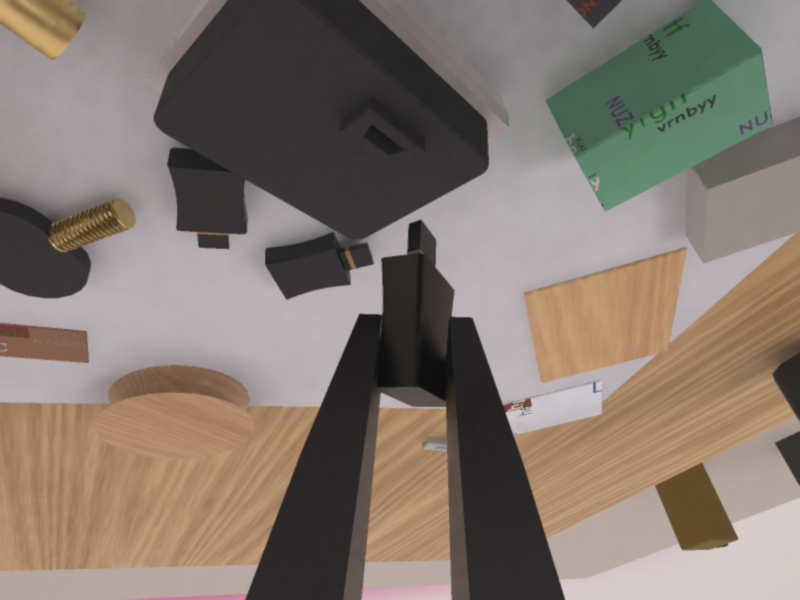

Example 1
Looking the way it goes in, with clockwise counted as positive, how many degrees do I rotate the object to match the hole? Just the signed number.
-23

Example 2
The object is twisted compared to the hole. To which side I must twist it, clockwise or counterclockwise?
Counterclockwise

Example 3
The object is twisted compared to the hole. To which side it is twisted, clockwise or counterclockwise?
Clockwise

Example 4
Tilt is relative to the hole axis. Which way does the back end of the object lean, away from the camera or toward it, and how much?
Away from the camera, 8 degrees.

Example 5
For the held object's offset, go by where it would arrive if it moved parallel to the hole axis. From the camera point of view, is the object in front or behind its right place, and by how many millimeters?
In front, 3.9 mm

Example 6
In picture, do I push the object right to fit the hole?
No

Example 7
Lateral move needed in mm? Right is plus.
-9.9 mm

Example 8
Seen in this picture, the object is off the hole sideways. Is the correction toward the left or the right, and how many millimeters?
Toward the left, 9.9 mm
